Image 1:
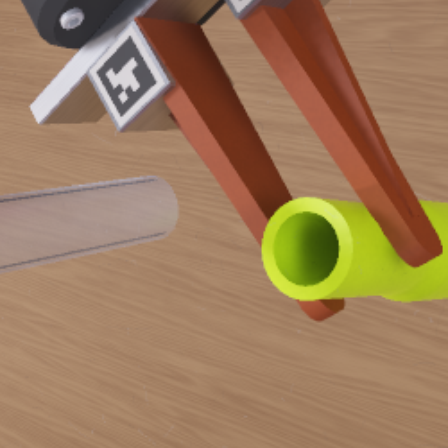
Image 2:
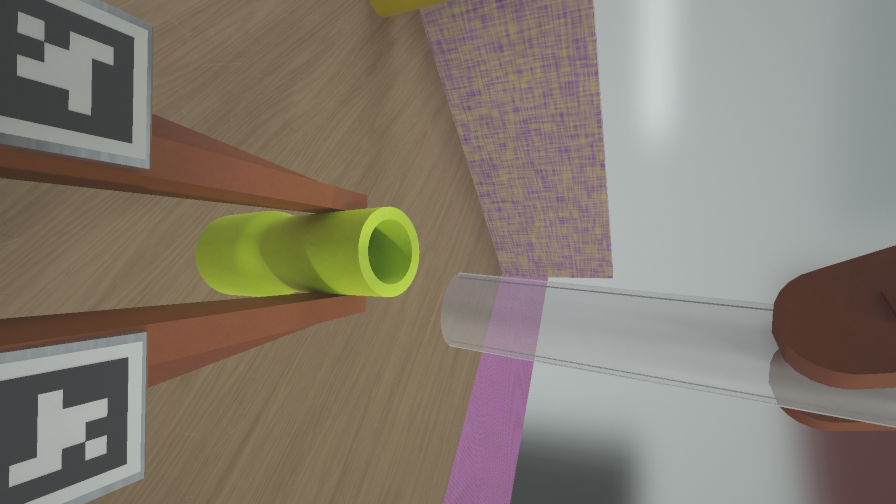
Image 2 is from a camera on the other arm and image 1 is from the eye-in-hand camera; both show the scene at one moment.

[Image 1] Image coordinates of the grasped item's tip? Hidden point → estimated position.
(153, 207)
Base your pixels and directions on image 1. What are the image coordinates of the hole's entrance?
(305, 248)
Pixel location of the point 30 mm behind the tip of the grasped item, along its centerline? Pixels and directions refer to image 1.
(12, 232)
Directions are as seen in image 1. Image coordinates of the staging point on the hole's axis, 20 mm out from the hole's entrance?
(237, 248)
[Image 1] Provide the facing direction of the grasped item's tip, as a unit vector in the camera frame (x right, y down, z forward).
[0.71, -0.16, 0.69]
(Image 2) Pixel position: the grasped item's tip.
(457, 309)
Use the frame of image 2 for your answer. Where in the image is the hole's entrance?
(391, 251)
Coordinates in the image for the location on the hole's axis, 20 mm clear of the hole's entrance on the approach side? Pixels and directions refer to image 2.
(476, 250)
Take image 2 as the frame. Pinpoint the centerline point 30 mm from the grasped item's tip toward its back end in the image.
(691, 342)
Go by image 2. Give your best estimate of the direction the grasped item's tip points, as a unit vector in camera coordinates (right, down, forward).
[-0.89, -0.07, 0.45]
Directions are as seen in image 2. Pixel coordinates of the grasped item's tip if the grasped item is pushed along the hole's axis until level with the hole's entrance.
(343, 301)
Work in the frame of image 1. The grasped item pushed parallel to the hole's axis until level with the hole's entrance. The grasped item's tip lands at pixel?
(239, 213)
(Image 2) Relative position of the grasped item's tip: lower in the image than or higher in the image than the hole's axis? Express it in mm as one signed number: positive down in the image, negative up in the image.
9.5
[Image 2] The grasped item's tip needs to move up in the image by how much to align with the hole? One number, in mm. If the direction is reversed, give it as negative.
9.5
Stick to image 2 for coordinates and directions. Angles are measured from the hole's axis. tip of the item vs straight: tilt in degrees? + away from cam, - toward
-8°
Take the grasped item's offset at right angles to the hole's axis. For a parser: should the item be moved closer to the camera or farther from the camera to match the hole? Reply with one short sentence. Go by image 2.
It should be moved farther from the camera.
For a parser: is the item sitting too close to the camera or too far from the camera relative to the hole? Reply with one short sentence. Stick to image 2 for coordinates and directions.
It is too close to the camera.
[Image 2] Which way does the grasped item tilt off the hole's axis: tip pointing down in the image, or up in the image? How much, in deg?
Up, 4 deg
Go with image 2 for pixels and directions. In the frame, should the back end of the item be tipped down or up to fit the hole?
up
